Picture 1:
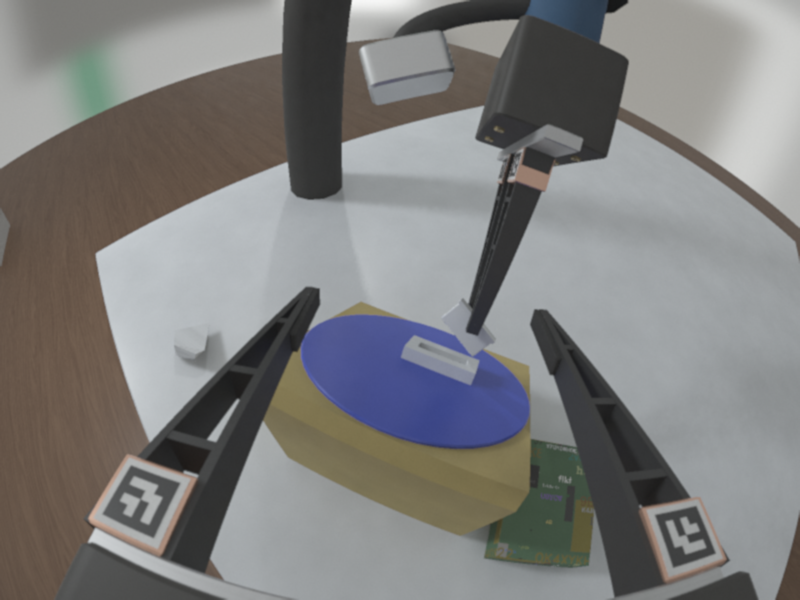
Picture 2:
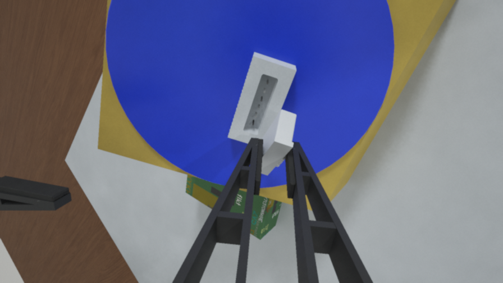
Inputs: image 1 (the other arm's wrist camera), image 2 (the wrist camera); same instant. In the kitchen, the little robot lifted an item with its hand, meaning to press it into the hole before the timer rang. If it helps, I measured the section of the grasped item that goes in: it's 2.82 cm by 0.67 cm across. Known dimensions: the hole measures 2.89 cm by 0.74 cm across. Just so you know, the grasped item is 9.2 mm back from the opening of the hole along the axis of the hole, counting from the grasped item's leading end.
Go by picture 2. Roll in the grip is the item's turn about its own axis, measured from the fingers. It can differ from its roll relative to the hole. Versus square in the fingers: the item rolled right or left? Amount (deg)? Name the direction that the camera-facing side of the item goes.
Right, 13.8°
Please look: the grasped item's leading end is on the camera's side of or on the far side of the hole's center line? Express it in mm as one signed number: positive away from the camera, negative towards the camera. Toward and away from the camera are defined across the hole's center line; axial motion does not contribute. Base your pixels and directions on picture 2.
6.3
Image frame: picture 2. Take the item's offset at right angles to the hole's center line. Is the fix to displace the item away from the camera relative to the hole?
No
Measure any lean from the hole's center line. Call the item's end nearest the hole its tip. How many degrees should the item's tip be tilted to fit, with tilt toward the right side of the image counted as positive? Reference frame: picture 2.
-8.8°
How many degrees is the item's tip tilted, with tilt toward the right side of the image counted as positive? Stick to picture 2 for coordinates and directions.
8.8°
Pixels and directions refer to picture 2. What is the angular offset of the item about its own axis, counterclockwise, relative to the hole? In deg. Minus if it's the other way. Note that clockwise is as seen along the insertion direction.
-2.5
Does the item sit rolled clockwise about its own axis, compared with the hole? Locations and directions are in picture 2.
Yes
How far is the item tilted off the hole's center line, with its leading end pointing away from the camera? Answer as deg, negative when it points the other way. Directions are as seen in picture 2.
-29.7
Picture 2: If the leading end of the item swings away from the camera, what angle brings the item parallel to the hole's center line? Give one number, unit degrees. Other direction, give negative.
29.7
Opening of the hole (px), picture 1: (443,353)
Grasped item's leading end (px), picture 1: (457,336)
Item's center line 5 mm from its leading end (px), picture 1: (464,330)
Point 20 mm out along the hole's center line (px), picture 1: (454,321)
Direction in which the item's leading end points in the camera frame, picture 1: [-0.70, 0.61, 0.38]
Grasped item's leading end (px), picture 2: (277,128)
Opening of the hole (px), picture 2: (259,106)
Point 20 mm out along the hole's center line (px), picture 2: (257,126)
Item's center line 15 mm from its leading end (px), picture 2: (270,159)
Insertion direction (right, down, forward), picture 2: [0.06, -0.49, 0.87]
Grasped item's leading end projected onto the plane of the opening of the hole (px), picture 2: (276,119)
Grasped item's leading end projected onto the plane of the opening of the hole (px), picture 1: (452,350)
